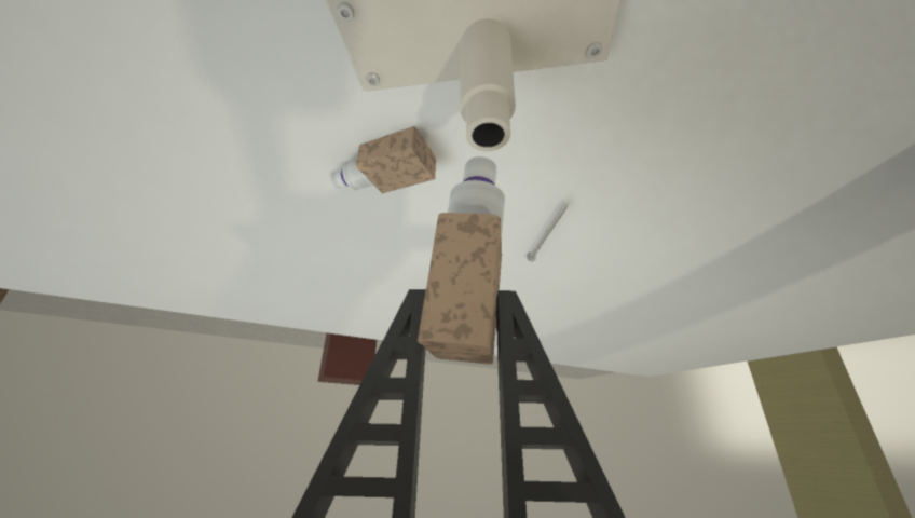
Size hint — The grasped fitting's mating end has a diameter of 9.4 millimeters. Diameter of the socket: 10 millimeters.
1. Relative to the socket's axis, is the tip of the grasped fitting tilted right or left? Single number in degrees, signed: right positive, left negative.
6

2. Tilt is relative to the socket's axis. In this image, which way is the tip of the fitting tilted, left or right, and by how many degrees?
Right, 6 degrees

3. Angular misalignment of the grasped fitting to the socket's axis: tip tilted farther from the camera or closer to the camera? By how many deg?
Closer, 3 degrees

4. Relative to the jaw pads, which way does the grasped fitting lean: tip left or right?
Right

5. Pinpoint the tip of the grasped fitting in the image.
(481, 166)

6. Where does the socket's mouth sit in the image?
(488, 135)

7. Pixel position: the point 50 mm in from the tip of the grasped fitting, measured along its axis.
(460, 337)

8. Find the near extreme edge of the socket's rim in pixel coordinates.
(488, 122)

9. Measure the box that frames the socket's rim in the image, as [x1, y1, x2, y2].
[471, 122, 504, 147]

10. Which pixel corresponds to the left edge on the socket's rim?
(471, 136)

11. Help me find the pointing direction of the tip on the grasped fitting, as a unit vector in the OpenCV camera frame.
[0.12, -0.92, 0.38]

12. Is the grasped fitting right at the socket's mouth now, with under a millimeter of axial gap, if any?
No

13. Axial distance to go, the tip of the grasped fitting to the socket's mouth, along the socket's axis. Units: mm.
11.7 mm

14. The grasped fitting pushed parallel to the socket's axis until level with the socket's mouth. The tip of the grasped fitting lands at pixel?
(480, 136)

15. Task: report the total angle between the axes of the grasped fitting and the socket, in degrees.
7 degrees
